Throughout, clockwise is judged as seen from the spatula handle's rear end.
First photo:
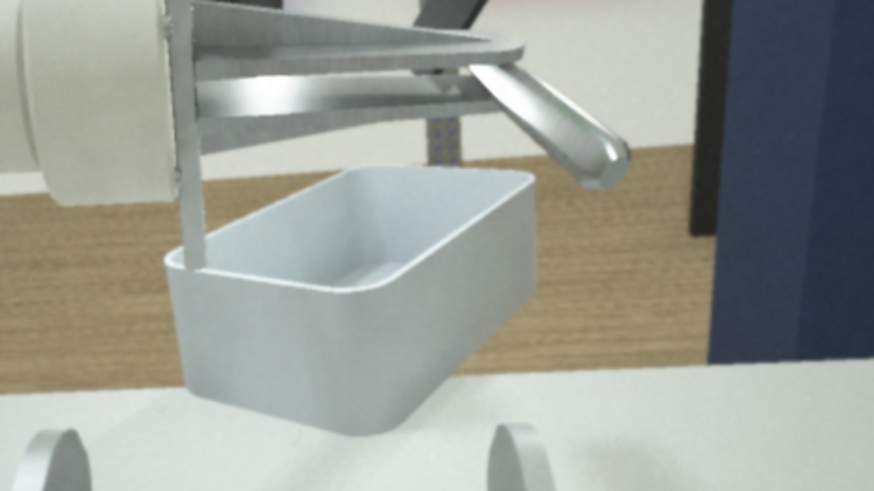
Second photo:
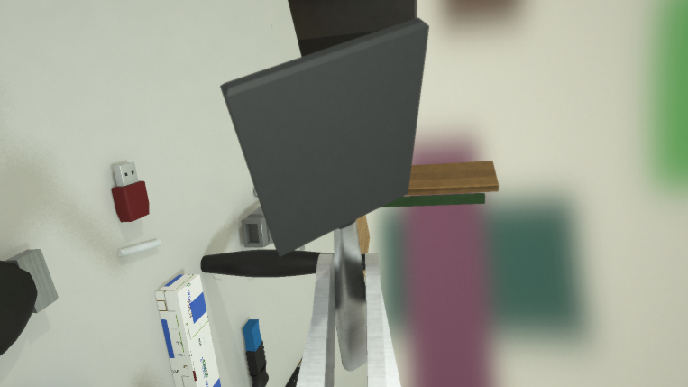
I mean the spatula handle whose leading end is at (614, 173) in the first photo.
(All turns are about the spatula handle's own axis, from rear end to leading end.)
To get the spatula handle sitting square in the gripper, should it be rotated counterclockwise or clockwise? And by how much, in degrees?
clockwise, 30 degrees

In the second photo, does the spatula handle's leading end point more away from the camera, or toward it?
away

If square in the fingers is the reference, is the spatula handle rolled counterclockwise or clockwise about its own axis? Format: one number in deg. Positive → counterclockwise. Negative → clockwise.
30
